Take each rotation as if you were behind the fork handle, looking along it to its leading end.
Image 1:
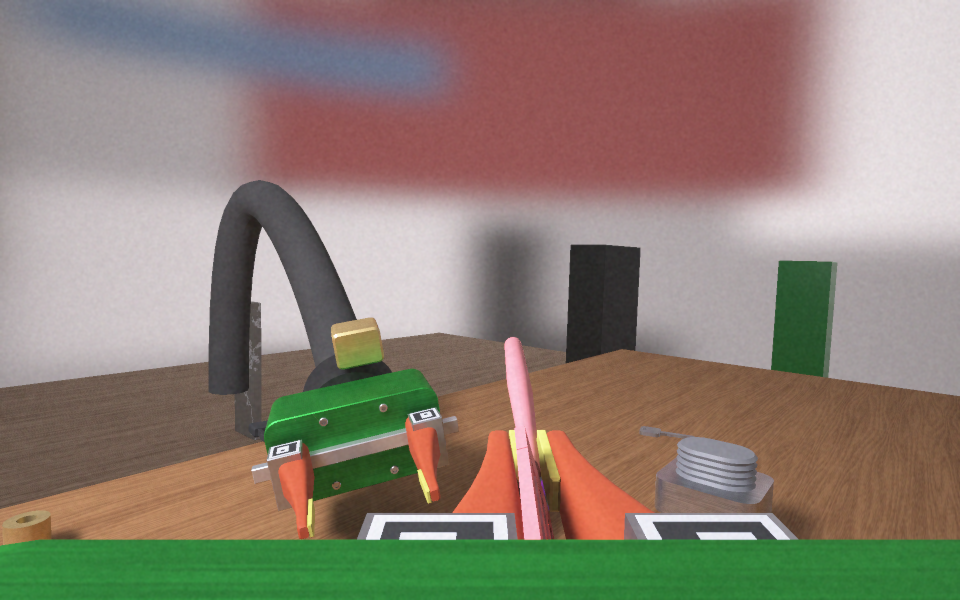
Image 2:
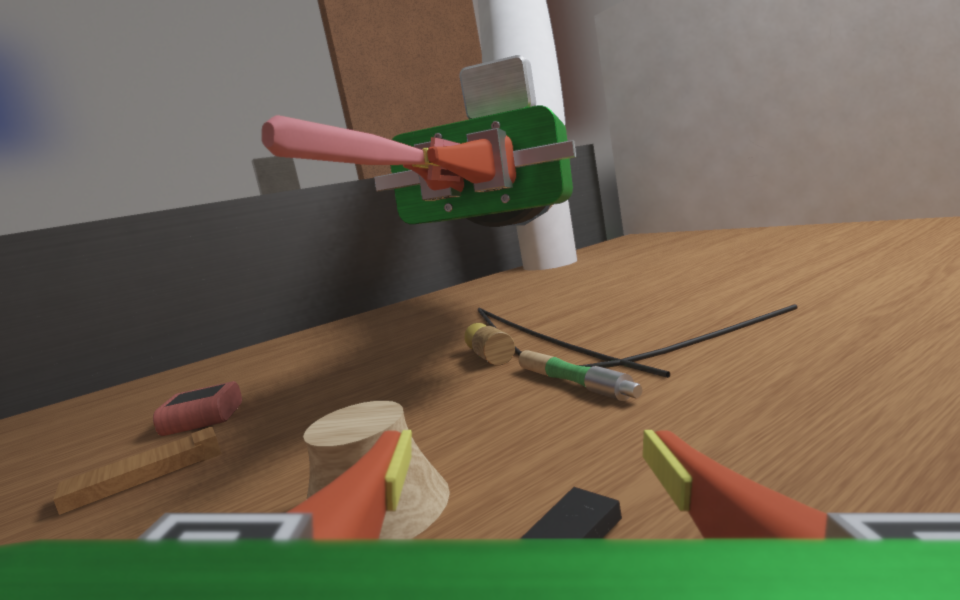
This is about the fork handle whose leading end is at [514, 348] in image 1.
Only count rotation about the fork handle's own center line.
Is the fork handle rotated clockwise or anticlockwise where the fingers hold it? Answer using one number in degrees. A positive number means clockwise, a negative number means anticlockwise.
-16
